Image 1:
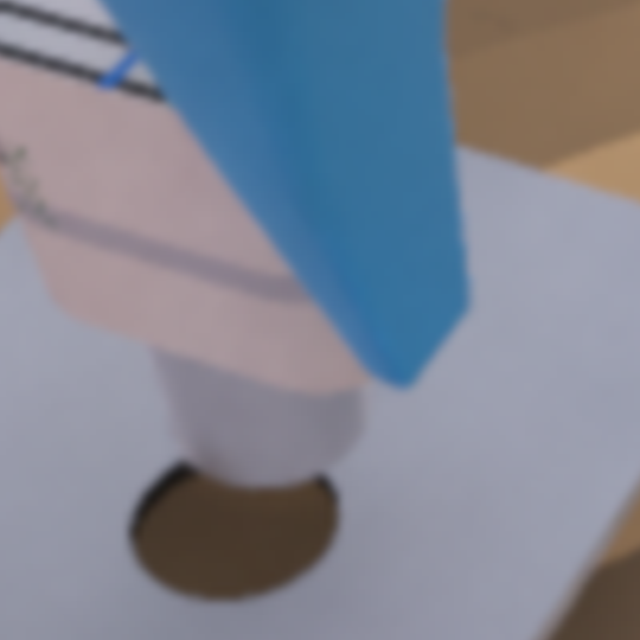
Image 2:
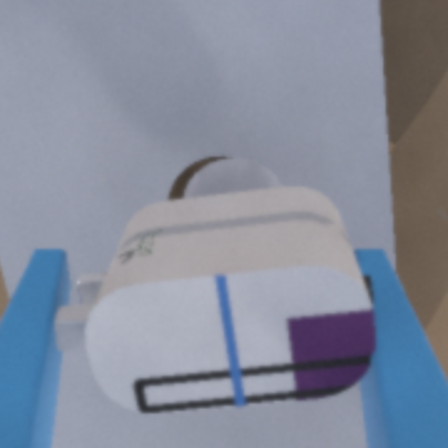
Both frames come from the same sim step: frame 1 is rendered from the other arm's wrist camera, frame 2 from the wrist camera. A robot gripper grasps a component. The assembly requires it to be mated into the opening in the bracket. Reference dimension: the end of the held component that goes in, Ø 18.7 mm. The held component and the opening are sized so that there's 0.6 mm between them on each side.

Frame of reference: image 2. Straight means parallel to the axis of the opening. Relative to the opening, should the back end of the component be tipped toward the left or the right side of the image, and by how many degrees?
Toward the right side, 2 degrees
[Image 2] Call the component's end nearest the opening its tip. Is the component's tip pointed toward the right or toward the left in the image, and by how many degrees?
Toward the right, 2°
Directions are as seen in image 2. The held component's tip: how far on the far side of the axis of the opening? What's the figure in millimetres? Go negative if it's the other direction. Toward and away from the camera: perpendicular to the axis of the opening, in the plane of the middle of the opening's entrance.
-4.8
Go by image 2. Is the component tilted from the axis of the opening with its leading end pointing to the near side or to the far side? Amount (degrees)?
near side, 1 degree
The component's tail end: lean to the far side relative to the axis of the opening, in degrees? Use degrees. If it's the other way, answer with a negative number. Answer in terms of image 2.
1
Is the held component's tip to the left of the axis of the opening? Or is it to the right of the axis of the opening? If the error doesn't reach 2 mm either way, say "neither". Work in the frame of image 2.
right
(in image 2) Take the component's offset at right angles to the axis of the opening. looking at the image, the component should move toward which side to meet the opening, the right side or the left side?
the left side
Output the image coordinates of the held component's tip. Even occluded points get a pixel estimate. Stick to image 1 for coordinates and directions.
(274, 416)
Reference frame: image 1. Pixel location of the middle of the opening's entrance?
(235, 520)
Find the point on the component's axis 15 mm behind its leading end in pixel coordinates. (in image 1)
(246, 298)
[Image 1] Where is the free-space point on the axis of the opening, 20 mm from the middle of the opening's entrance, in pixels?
(204, 372)
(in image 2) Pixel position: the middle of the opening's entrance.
(220, 205)
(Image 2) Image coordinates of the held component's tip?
(234, 205)
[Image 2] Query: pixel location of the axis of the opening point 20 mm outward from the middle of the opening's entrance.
(221, 251)
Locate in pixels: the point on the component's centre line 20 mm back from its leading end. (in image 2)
(233, 256)
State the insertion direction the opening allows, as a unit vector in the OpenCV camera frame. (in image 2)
[0.00, -0.49, 0.87]
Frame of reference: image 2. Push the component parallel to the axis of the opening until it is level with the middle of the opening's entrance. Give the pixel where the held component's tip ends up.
(233, 181)
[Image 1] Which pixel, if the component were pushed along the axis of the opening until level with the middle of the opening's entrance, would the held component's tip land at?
(288, 498)
